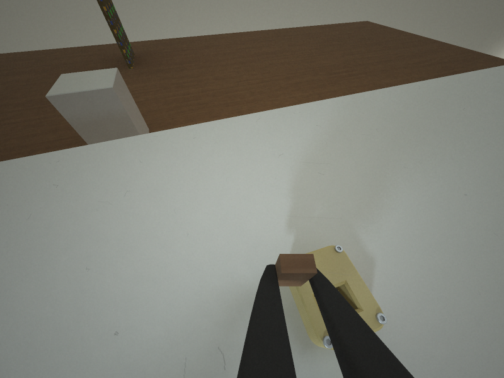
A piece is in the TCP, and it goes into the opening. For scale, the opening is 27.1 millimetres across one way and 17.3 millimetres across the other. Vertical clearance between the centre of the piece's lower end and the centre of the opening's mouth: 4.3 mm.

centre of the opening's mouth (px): (336, 301)
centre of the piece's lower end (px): (286, 278)
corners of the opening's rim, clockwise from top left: (314, 295), (345, 283), (359, 308), (327, 322)
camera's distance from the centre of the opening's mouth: 17.0 cm
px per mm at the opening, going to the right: 1.3
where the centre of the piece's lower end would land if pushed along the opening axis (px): (285, 279)
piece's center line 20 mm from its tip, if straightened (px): (290, 272)
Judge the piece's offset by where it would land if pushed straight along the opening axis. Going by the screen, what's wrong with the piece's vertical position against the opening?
It's high
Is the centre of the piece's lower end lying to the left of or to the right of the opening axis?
left
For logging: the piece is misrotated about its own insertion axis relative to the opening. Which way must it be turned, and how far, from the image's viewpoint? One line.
counterclockwise 17.2 degrees
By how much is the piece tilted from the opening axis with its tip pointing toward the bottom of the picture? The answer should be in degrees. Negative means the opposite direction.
+0.1
